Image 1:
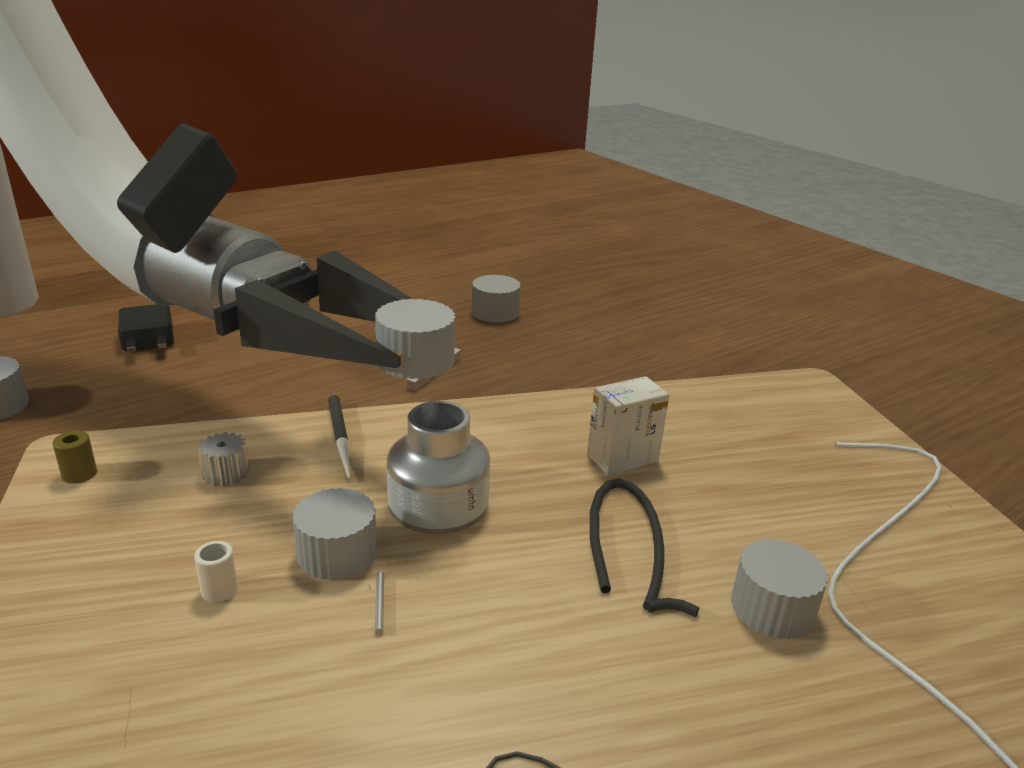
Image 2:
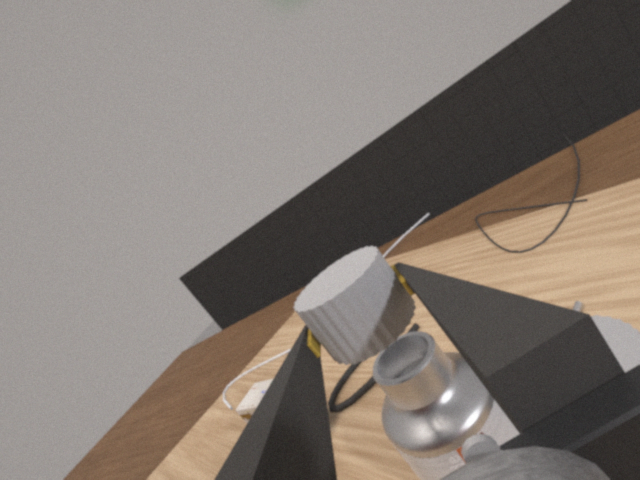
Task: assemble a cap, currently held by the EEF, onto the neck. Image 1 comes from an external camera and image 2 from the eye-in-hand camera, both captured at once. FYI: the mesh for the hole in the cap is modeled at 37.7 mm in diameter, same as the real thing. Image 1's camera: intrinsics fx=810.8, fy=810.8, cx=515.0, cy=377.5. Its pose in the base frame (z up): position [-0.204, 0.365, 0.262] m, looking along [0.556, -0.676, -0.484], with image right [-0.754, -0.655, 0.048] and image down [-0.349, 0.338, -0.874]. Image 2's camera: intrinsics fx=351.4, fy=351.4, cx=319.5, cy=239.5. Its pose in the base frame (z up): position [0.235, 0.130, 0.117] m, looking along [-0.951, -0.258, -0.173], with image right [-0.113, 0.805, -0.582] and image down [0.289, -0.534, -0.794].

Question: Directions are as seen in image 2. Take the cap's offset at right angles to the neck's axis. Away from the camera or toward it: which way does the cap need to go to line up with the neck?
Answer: away

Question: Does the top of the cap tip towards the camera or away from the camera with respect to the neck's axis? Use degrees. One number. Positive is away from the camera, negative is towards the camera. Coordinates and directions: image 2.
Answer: 1

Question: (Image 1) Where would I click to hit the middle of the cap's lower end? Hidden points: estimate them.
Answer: (415, 360)

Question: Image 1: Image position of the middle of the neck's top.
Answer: (438, 416)

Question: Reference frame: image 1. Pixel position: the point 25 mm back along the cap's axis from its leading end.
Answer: (415, 320)

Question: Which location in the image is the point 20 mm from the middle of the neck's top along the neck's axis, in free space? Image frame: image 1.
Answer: (439, 385)

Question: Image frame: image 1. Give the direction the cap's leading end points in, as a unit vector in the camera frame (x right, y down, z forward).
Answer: [-0.06, 0.87, 0.48]

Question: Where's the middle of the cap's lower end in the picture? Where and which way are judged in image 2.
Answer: (372, 327)

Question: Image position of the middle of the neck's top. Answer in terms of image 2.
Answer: (401, 355)

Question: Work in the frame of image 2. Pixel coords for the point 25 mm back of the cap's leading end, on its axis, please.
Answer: (339, 283)

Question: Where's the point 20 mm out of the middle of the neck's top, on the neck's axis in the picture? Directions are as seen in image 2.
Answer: (379, 325)

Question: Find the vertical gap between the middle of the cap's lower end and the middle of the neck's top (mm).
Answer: 30.1 mm

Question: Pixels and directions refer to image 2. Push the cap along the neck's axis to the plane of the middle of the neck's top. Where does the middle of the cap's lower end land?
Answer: (409, 377)

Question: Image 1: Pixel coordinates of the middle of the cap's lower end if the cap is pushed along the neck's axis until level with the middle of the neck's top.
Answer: (416, 406)
